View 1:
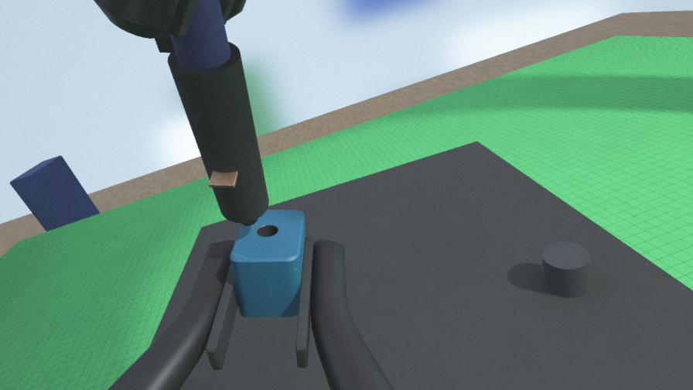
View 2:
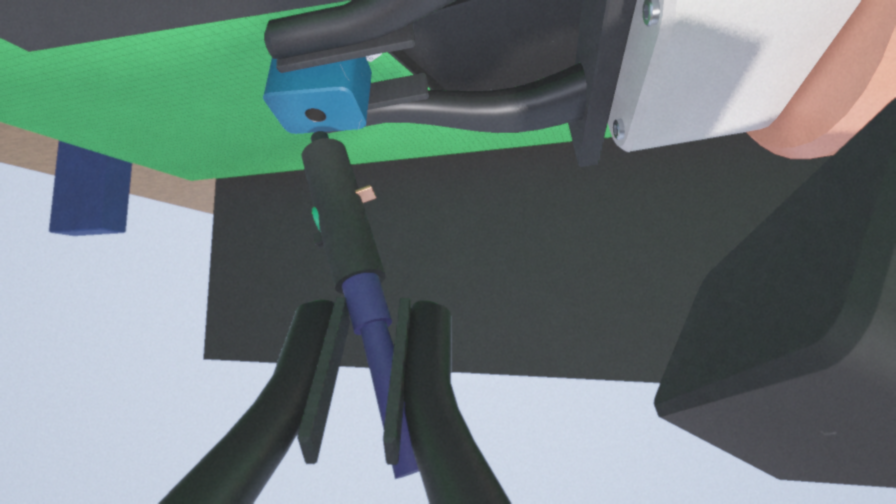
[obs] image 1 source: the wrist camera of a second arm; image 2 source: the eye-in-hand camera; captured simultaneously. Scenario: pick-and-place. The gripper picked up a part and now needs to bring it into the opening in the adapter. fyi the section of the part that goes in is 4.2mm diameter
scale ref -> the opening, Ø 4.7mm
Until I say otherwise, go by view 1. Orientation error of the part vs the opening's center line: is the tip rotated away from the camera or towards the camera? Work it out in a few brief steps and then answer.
If it were straight, the part would be seen about 59° from end-on
It's seen about 39° from end-on
Its tail end leans 59 - 39 = 20° towards the camera, so its tip points away from the camera
Answer: away
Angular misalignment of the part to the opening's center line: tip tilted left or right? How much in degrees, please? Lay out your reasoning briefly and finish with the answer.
Tip at (248, 218)
30 mm back along its center line: (218, 108)
If it were straight, that would be at (230, 82)
The difference has a component of 12.8 px left
At about 5.92 px/mm, that's 12.8 / 5.92 = 2.2 mm
Its tail end leans asin(2.2 / 30) = 4° that way, so its tip points right
Answer: right, 4°
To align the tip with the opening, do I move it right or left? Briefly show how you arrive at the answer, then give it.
Tip at (248, 218), opening at (267, 230)
Gap along the axis ≈ 3.1 mm
Pushed straight in, it lands at (250, 230)
Its miss has a component of 17.1 px left
Scale that way ≈ 4.51 px/mm
Offset = 17.1 / 4.51 = 3.8 mm
Answer: right
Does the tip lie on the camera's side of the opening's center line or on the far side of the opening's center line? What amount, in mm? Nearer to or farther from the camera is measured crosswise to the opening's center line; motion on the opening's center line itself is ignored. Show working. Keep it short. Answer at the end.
View 1: tip at (248, 218), opening at (267, 230)
View 2: tip at (319, 136), opening at (315, 115)
Let g be the gap along the axis, d the offset away from view 1's camera, and s the offset to the right in view 1
s ≈ -3.8 mm
In view 1 it looks 3.2 mm out along the axis: 0.84 g + 0.55 d + 0.01 s = 3.2
In view 2 it looks 1.6 mm across the axis (right is positive): -0.75 d - 0.66 s = 1.6
Solving: g = 3.1 mm, d = 1.2 mm
Answer: far side, 1.2 mm
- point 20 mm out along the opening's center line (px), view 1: (258, 148)
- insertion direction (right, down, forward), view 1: [-0.01, 0.88, 0.48]
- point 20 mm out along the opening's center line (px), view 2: (303, 190)
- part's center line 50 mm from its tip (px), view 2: (374, 331)
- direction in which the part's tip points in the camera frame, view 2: [-0.32, -0.84, 0.43]
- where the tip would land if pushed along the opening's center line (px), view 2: (321, 126)
